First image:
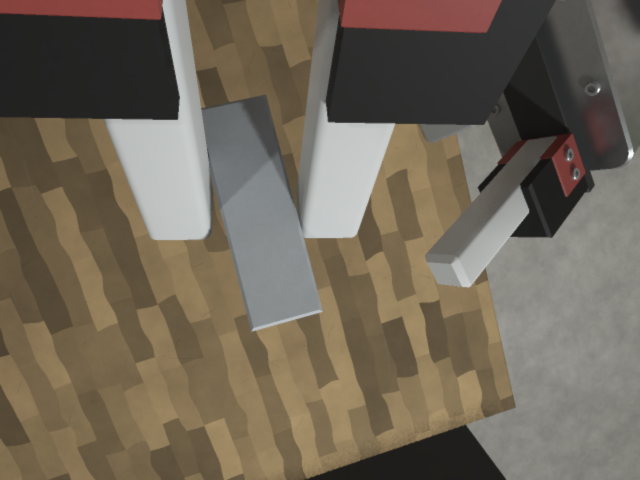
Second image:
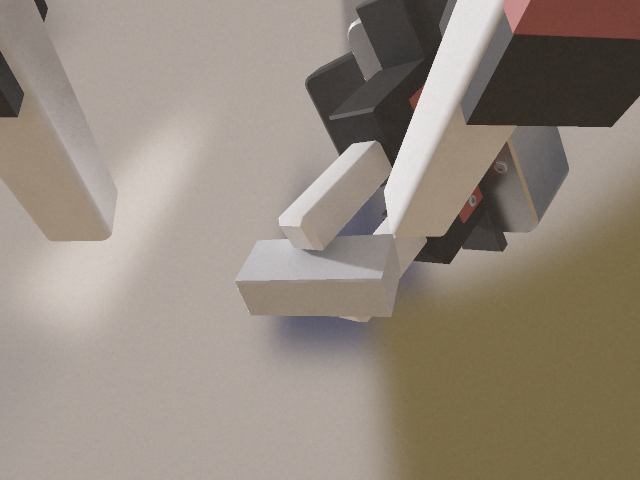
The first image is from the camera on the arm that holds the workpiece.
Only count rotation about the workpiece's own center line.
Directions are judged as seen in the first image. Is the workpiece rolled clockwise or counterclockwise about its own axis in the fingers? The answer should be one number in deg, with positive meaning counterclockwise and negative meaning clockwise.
14

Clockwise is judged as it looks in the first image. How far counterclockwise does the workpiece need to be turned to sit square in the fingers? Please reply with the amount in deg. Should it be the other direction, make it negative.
-14

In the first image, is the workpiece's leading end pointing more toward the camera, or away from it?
away

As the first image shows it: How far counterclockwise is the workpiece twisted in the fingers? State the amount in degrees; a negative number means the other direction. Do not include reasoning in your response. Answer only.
14
